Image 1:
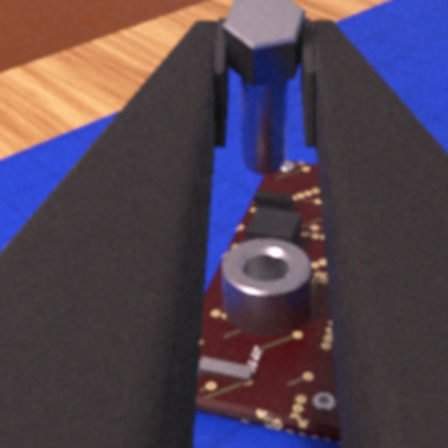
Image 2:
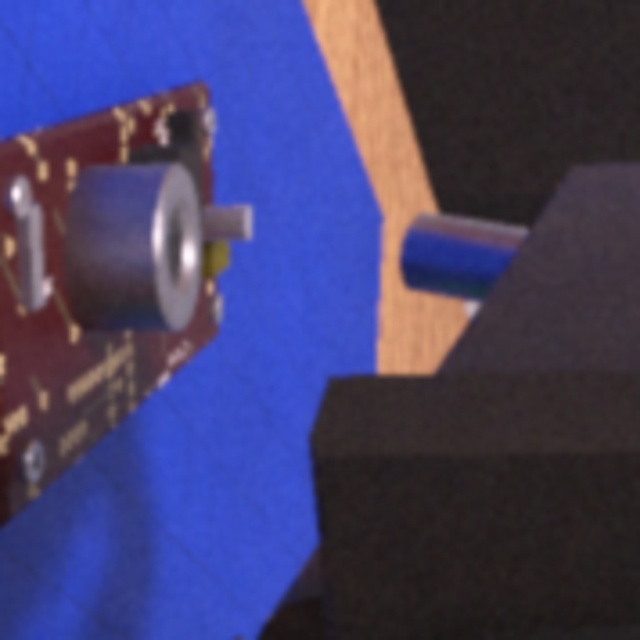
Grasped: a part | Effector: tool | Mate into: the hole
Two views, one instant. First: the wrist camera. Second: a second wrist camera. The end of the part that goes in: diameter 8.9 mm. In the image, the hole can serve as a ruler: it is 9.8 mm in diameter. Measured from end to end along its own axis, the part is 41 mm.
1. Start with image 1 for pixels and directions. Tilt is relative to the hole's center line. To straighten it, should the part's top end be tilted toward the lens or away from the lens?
Away from the lens, 23 degrees.

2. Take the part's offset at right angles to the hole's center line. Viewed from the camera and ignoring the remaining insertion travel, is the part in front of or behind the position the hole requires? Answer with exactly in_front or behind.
in_front

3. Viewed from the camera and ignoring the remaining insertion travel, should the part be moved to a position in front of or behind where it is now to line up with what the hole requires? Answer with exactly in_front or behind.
behind
